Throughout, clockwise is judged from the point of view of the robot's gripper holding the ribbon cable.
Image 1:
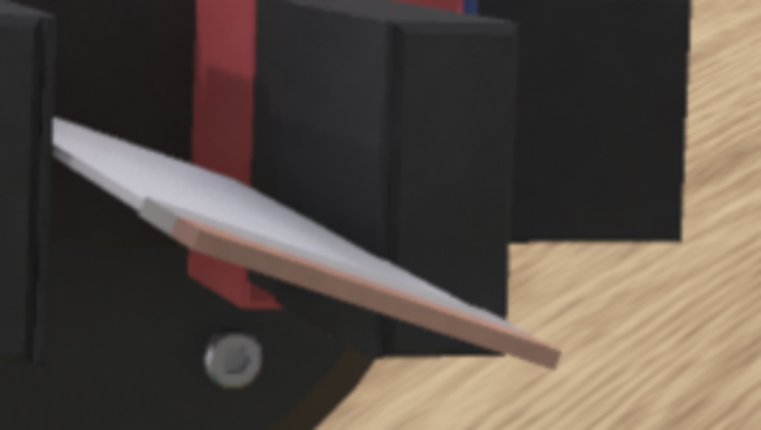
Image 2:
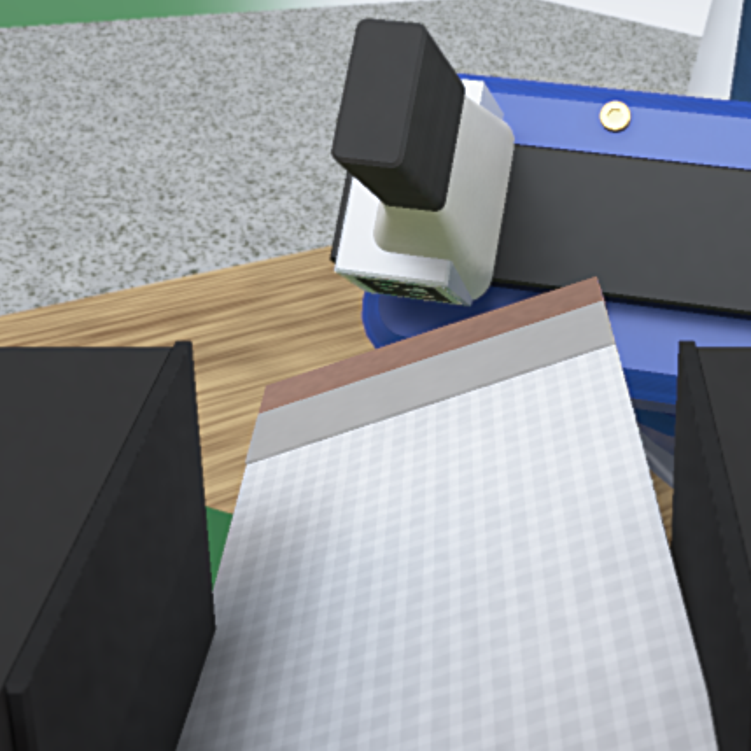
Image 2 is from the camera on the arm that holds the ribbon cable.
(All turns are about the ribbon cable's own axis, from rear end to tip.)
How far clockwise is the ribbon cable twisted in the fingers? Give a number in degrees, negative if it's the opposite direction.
-18.4
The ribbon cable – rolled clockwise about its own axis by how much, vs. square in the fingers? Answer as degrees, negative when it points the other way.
-18.4
